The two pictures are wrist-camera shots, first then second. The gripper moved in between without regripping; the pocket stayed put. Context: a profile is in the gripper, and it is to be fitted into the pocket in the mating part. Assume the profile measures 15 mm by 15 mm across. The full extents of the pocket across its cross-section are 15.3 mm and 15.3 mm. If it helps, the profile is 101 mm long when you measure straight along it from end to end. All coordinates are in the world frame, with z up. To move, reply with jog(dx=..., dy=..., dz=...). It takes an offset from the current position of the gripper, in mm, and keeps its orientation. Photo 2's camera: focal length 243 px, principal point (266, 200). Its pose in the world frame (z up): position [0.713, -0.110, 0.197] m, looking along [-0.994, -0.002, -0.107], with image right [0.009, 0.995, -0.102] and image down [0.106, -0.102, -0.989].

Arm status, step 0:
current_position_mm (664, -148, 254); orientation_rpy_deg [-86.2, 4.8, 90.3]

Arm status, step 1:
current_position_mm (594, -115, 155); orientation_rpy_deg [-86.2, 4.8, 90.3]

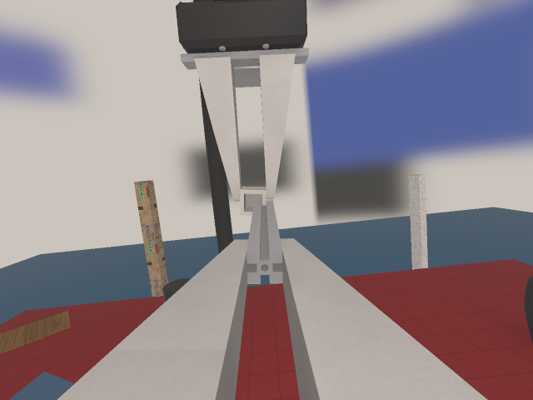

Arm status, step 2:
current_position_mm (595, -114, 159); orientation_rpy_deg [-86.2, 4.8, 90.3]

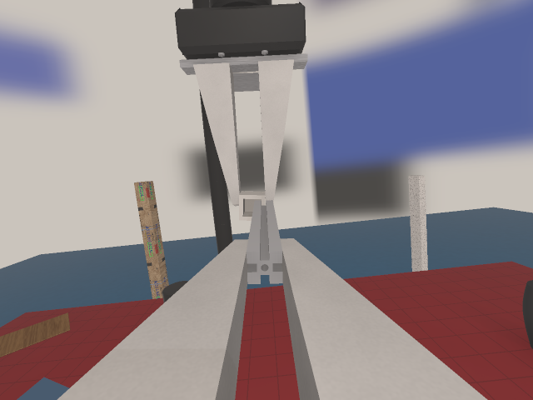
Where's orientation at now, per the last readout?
[-86.2, 4.8, 90.3]

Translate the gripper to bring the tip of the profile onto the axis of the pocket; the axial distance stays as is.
jog(dx=0, dy=-10, dz=1)

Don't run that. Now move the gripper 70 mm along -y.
jog(dx=0, dy=-70, dz=0)

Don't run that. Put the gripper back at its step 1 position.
jog(dx=-1, dy=-1, dz=-4)
